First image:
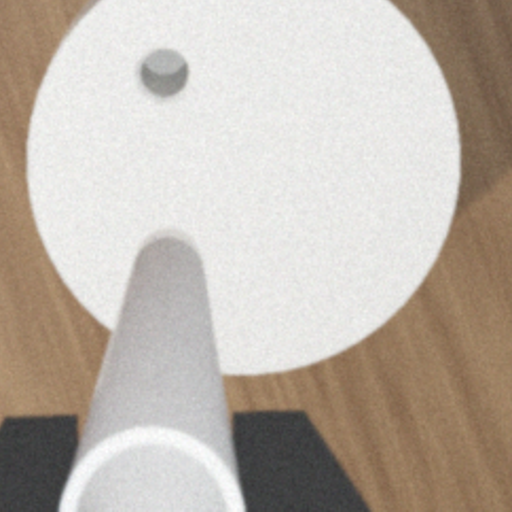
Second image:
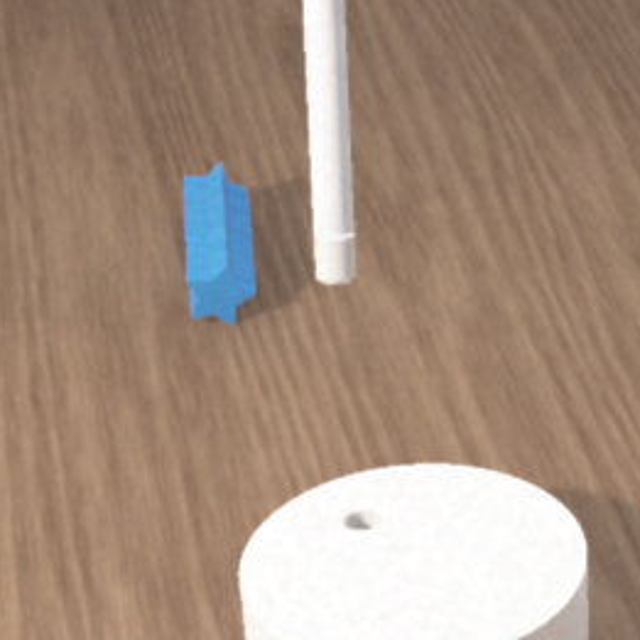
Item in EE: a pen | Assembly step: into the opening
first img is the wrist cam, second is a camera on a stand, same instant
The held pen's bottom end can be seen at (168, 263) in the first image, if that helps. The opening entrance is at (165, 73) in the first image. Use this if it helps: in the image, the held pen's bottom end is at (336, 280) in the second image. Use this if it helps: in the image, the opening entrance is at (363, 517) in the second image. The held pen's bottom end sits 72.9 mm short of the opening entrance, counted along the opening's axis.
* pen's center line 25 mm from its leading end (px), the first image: (166, 293)
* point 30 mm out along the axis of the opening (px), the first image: (166, 114)
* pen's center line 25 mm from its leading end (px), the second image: (331, 177)
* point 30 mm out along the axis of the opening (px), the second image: (355, 415)
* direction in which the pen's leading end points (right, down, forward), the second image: [0.02, 0.98, 0.21]
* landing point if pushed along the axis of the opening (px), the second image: (357, 536)
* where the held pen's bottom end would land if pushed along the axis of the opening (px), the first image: (164, 117)

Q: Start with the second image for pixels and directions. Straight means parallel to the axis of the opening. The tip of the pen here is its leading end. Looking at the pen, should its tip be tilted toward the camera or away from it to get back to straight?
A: away

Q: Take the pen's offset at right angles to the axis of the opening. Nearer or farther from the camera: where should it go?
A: farther

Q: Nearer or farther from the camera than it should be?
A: nearer

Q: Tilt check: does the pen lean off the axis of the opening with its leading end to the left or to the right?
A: left

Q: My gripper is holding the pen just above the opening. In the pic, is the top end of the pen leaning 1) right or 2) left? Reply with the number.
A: 1

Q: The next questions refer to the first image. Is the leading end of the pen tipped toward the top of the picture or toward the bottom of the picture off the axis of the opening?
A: down

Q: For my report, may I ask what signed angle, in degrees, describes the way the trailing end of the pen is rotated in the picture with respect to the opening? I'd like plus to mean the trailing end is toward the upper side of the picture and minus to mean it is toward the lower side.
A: +14°
